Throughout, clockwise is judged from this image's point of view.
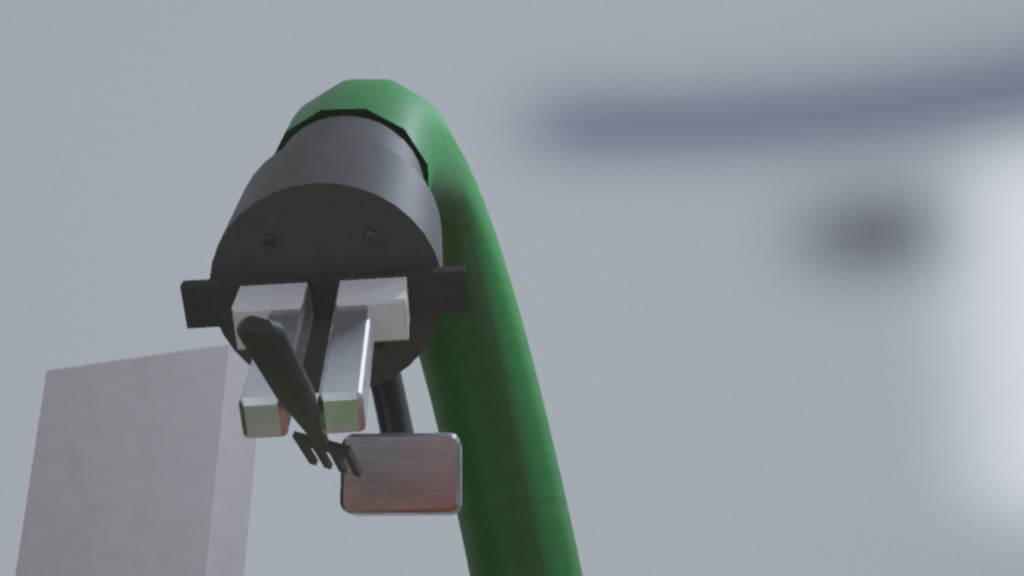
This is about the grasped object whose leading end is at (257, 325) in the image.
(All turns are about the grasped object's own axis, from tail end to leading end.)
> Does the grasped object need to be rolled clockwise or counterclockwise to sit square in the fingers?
counterclockwise
